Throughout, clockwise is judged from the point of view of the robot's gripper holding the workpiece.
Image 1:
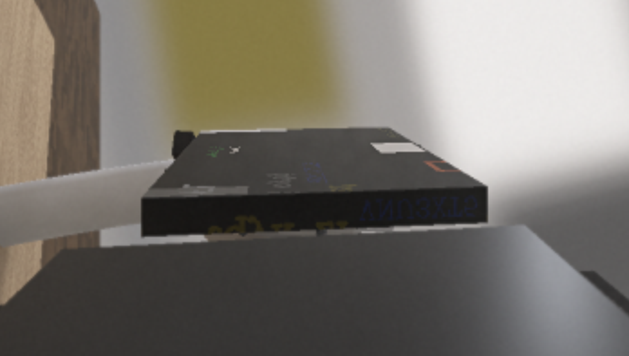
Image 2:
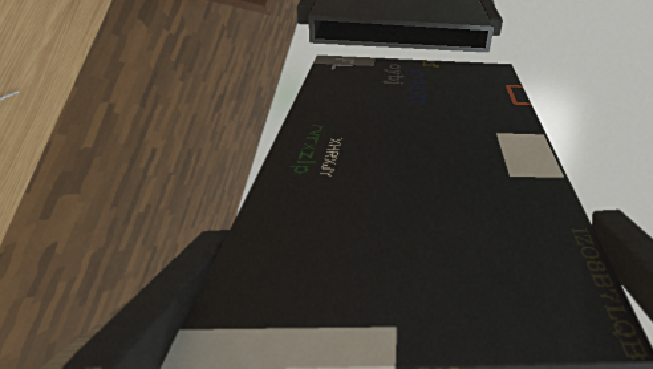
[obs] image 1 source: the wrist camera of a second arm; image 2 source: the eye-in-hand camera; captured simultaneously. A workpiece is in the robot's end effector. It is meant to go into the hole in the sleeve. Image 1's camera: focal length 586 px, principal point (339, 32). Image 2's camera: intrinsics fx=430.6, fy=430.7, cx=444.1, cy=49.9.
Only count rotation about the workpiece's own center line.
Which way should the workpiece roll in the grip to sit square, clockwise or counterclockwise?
counterclockwise
